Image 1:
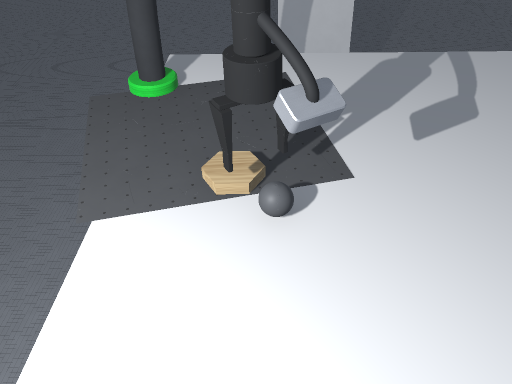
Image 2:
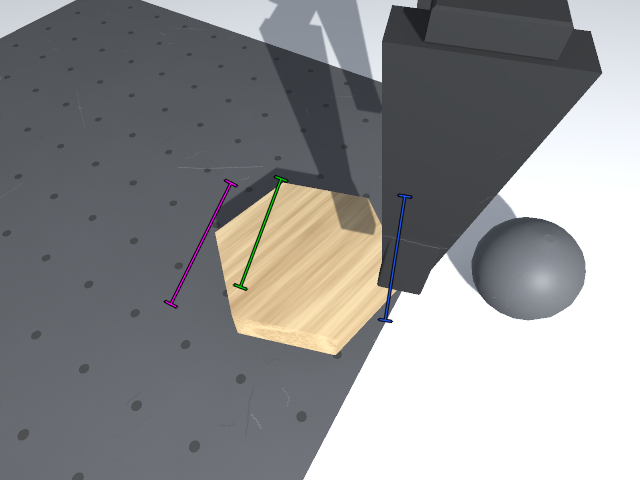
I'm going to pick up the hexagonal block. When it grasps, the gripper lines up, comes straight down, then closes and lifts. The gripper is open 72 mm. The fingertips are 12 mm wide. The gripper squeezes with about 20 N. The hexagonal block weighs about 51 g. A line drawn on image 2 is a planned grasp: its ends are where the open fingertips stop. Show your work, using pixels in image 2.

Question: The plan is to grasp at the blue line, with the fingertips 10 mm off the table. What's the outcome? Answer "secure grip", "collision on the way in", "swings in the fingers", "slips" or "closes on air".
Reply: Open fingertips: (385, 320) and (404, 196)
Way in: clear.
The fingers overlap it by 7 mm from their tips.
They meet a corner or a slope.
That's too steep for friction to hold.
Answer: slips
